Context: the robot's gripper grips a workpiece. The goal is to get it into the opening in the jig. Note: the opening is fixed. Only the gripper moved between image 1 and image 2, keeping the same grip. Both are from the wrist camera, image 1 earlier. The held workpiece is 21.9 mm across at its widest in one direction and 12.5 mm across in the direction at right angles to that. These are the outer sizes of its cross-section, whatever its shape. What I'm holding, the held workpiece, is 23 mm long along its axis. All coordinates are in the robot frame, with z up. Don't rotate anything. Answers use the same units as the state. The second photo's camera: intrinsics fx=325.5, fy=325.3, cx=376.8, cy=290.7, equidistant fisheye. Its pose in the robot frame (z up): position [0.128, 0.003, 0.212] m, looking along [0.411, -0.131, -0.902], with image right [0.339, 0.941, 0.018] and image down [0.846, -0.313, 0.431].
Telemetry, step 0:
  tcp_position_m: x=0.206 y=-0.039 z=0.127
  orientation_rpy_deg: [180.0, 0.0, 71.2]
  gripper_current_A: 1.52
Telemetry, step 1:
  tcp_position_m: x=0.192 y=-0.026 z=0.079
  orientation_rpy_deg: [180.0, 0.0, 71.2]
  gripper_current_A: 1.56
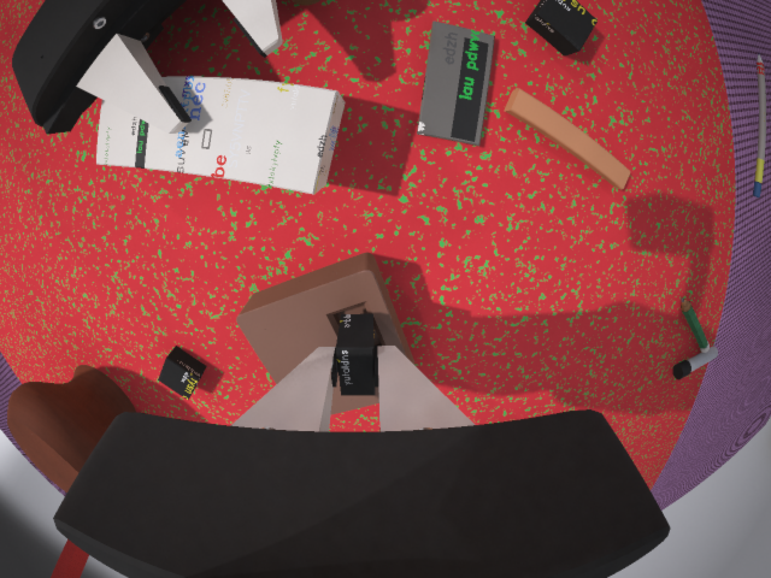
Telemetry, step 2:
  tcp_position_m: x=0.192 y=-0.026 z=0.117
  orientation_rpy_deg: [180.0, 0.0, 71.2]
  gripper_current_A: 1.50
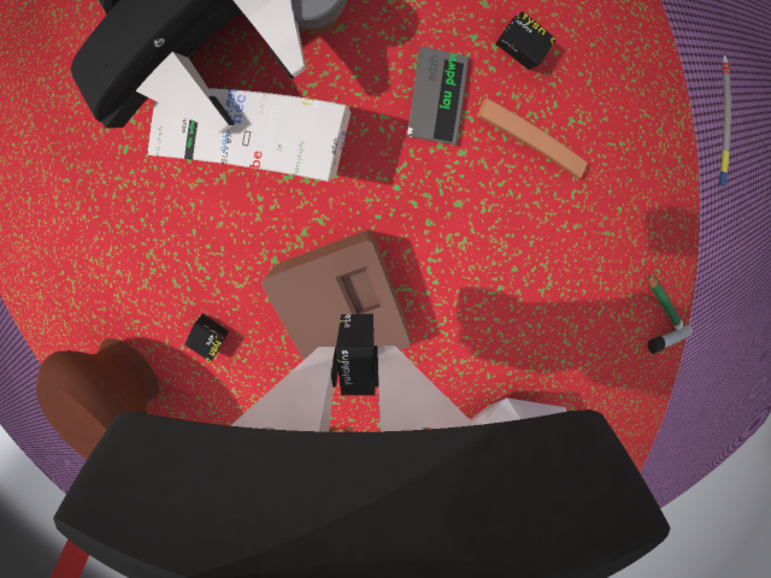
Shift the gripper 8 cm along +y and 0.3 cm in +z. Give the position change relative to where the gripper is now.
x=0.000 y=0.080 z=0.003
